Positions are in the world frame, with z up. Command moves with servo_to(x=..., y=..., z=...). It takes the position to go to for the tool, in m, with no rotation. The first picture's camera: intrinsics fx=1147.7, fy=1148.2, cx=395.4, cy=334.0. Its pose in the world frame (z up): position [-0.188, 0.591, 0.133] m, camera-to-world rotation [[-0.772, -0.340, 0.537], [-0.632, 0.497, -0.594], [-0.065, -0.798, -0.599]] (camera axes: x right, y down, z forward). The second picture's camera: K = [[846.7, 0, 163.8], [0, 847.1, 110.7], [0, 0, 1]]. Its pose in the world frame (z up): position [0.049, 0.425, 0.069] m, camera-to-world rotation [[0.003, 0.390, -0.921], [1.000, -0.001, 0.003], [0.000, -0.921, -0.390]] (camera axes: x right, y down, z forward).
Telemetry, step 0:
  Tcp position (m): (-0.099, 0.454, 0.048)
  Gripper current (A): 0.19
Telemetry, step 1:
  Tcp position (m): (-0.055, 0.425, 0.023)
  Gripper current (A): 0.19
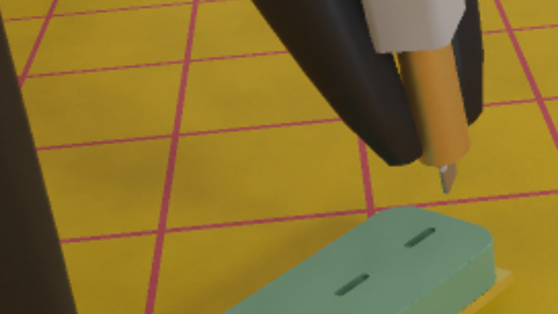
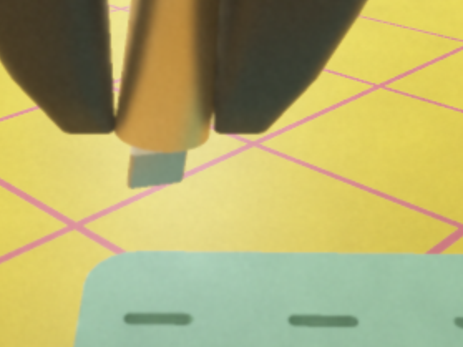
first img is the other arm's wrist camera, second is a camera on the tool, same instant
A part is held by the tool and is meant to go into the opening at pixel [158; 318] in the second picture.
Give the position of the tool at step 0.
(-0.099, 0.454, 0.048)
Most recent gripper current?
0.19 A
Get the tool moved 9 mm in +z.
servo_to(x=-0.055, y=0.425, z=0.032)
